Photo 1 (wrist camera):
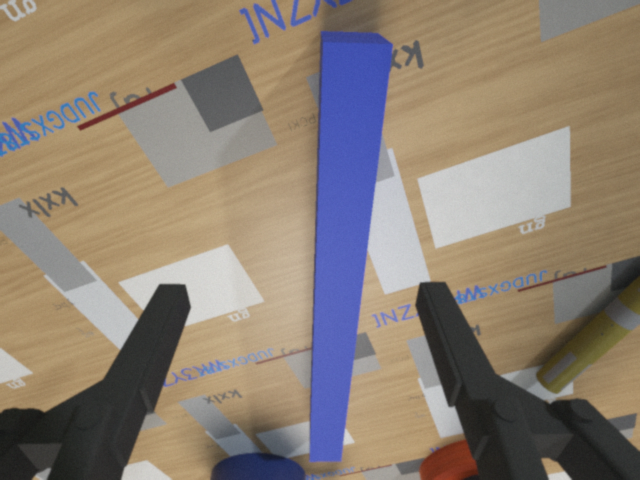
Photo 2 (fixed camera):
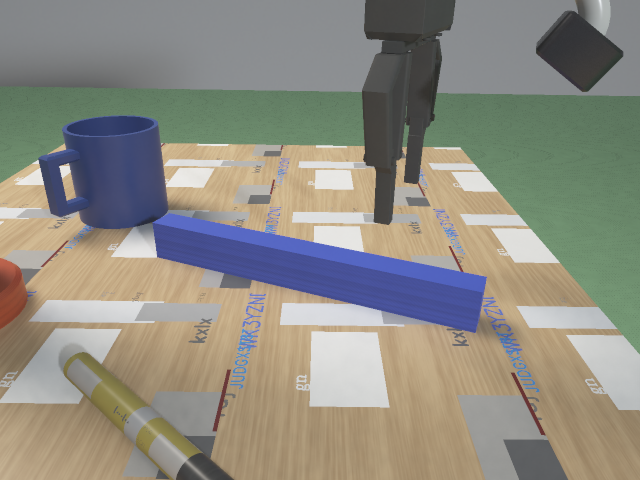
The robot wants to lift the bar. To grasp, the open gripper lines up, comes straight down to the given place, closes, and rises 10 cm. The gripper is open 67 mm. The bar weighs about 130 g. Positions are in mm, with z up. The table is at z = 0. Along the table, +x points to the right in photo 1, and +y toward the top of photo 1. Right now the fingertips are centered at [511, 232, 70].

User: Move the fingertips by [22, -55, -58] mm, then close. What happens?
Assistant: It's held firmly, and lifts cleanly.

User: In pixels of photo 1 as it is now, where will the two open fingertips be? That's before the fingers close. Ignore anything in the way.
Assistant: [283, 297] and [416, 295]

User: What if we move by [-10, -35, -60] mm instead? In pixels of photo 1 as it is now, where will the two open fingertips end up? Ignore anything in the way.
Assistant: [213, 264] and [355, 263]

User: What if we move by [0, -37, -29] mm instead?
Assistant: [224, 315] and [387, 314]

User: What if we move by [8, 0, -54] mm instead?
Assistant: [242, 205] and [404, 205]

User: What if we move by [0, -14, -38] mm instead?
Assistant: [220, 256] and [389, 255]
